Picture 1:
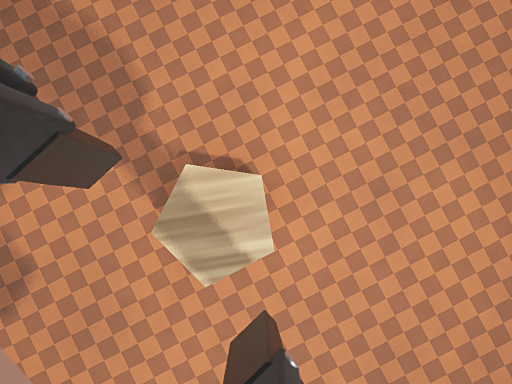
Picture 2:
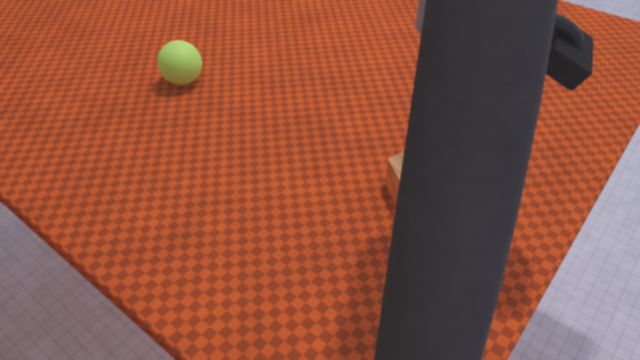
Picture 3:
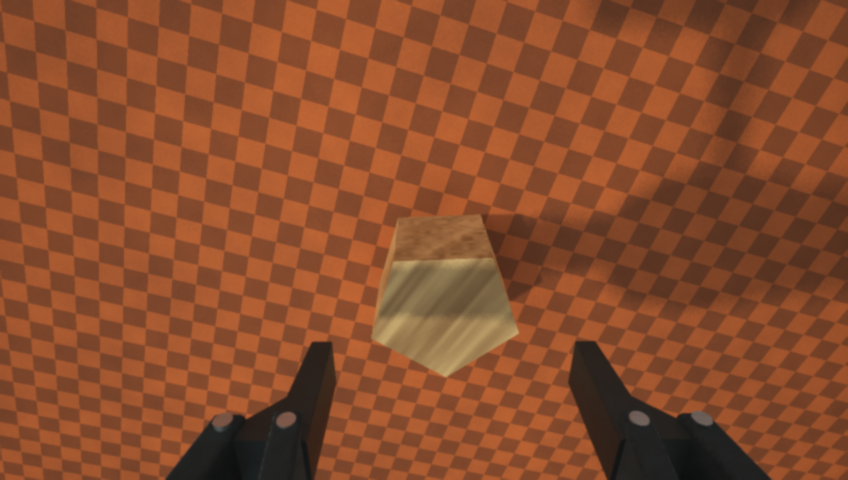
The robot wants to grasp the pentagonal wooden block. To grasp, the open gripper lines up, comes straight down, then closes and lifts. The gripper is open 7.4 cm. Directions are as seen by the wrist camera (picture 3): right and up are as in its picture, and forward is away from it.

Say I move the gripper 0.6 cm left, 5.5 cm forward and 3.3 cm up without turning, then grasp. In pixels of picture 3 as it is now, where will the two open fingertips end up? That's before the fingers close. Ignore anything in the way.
(344, 253) and (516, 253)

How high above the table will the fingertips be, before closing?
1.9 cm

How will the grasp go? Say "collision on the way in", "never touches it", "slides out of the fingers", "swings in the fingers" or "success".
success

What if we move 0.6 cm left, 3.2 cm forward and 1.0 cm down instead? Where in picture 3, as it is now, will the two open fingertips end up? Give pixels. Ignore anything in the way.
(333, 368) and (528, 368)

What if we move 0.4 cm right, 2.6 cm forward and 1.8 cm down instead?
(358, 392) and (560, 392)

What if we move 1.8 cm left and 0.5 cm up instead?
(277, 347) and (514, 346)

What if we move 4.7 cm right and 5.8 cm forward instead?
(468, 328) and (638, 328)
